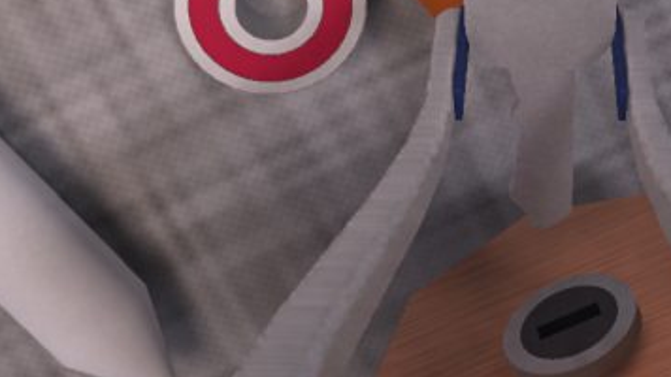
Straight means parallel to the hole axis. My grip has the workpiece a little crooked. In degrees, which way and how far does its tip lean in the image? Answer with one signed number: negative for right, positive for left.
16°
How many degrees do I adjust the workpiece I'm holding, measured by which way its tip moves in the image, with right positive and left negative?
16°
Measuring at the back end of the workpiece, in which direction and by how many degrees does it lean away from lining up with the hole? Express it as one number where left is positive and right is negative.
-16°
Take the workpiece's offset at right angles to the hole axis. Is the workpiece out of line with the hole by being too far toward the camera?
No
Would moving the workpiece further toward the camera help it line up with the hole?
Yes
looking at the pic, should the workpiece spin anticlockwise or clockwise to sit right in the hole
anticlockwise
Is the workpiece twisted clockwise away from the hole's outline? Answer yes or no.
Yes
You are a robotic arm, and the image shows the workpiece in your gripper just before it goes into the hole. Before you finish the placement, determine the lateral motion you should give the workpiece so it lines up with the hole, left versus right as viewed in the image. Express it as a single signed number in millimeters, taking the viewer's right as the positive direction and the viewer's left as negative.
-1.7 mm
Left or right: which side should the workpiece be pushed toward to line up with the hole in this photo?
left
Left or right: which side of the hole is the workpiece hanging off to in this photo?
right
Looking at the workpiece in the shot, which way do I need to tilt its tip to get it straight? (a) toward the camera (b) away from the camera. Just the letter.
a
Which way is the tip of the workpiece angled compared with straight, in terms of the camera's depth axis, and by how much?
Away from the camera, 18°
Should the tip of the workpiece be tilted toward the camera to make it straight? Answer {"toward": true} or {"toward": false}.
{"toward": true}
